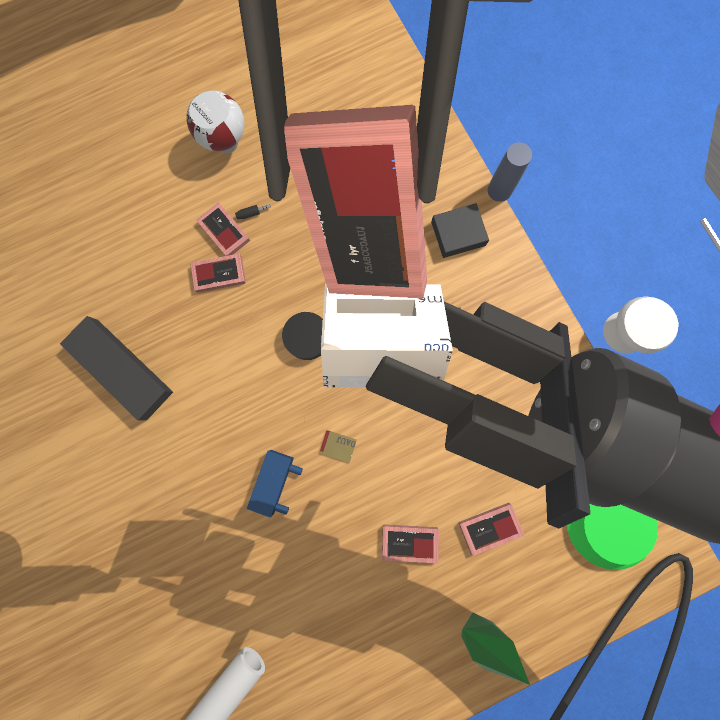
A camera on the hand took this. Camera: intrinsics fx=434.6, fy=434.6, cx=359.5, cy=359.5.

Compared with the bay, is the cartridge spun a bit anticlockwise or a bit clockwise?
clockwise
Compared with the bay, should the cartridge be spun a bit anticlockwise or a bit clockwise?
anticlockwise
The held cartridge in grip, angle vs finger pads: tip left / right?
right
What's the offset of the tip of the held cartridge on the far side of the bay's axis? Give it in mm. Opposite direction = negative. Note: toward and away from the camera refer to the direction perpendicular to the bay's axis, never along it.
-22.6
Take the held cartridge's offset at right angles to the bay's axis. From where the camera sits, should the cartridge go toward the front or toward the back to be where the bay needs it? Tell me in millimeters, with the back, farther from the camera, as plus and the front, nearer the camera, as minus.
+22.6 mm
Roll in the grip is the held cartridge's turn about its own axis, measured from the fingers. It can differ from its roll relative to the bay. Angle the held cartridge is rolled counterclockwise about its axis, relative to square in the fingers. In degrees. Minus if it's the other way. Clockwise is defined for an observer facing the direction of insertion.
-15.0
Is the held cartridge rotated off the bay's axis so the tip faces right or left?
right
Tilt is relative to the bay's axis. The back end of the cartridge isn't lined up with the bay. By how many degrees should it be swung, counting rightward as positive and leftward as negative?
+11.0°
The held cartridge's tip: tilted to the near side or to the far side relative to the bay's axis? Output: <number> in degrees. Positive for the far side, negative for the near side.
1.2
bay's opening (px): [376, 307]
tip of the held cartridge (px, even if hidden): [377, 288]
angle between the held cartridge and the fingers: 11.0°
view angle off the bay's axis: 45.6°
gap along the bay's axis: 30.6 mm
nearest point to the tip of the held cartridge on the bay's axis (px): [380, 245]
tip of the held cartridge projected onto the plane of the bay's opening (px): [373, 349]
